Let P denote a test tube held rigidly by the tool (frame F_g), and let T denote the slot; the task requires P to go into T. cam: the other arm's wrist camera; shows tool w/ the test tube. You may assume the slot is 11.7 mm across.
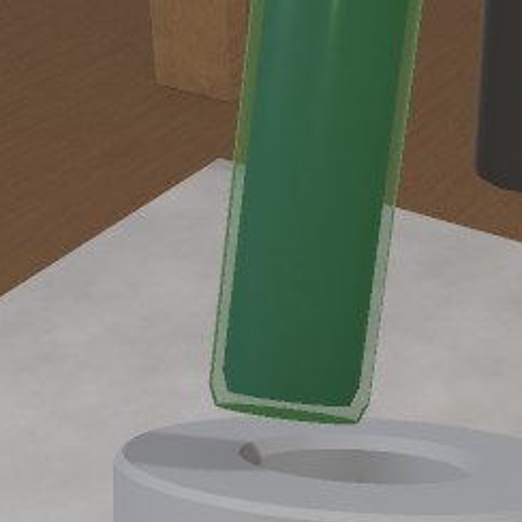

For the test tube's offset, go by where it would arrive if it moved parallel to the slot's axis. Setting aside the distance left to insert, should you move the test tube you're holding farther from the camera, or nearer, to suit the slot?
Farther
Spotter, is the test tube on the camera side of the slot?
Yes
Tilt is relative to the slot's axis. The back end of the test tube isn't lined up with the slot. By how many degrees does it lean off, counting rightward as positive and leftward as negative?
+4.1°
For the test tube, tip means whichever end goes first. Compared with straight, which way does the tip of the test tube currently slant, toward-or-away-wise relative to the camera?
Toward the camera
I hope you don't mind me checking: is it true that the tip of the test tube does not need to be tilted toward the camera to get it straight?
Yes
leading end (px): (286, 413)
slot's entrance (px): (363, 456)
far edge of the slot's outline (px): (361, 436)
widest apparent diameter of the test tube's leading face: 145 px
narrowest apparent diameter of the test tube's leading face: 11 px
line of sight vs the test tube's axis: 85.5°
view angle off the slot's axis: 78.7°
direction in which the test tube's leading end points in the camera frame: [-0.13, 0.98, 0.15]
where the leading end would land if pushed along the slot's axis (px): (284, 459)
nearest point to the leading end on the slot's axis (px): (365, 411)
